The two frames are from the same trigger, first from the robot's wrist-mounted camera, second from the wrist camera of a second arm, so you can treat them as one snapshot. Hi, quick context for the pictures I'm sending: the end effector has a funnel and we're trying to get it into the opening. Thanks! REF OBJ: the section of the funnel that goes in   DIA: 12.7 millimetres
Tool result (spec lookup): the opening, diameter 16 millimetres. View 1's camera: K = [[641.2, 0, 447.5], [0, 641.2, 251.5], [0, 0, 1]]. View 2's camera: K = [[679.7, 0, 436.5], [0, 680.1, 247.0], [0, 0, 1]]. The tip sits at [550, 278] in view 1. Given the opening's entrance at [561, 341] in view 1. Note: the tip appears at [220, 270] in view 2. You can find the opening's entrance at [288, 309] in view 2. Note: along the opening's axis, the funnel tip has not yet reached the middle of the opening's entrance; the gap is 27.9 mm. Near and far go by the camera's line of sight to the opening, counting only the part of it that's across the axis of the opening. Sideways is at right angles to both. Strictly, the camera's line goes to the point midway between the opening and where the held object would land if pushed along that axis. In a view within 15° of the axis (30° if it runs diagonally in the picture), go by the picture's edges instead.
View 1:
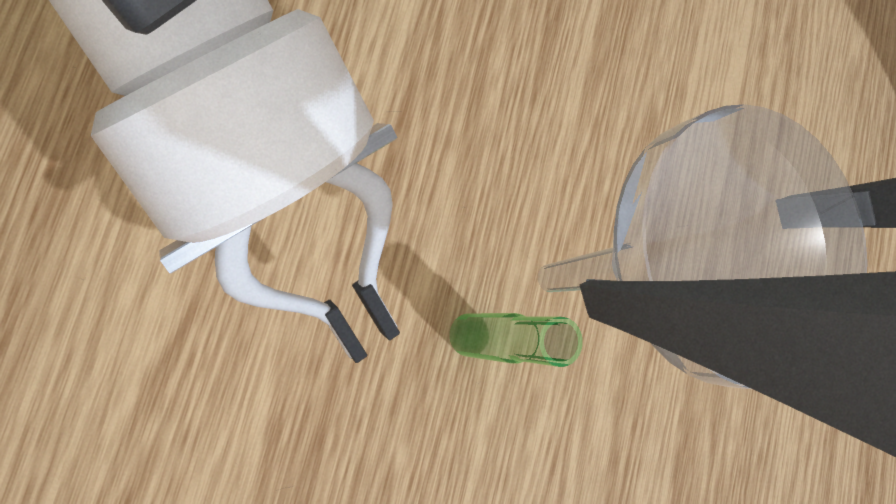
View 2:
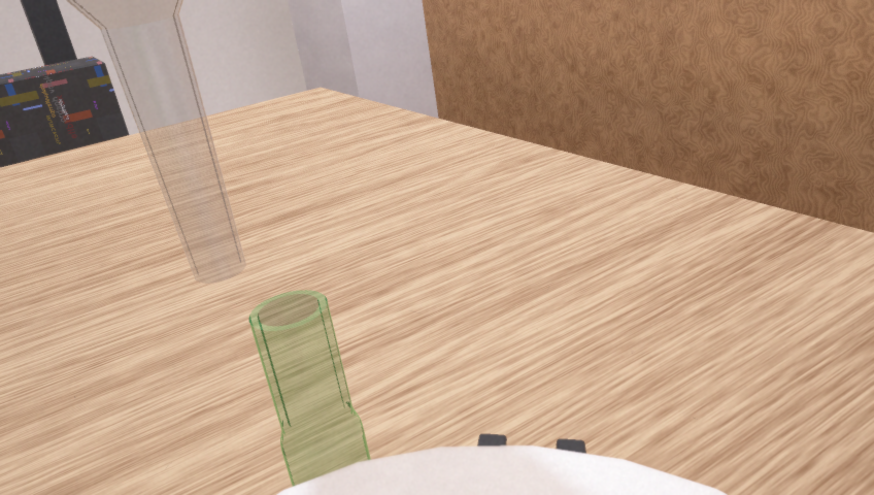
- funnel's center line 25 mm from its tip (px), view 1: [588, 272]
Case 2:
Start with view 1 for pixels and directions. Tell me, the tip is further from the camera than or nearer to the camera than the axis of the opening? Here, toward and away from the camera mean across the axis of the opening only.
nearer
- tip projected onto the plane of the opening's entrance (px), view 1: [514, 281]
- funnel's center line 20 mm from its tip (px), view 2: [190, 176]
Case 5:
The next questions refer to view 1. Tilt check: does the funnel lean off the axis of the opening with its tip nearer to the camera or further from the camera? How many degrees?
1.4° further
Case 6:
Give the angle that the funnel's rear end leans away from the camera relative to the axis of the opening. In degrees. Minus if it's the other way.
-1.4
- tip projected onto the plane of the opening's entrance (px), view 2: [255, 384]
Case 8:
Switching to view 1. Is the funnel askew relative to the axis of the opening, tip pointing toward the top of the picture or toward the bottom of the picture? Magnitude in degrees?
1.4° down
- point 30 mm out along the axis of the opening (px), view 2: [259, 201]
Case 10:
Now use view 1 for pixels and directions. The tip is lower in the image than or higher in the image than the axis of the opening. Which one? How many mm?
24 mm higher
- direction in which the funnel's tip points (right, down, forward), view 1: [-0.34, 0.12, 0.93]
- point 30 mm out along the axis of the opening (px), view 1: [604, 344]
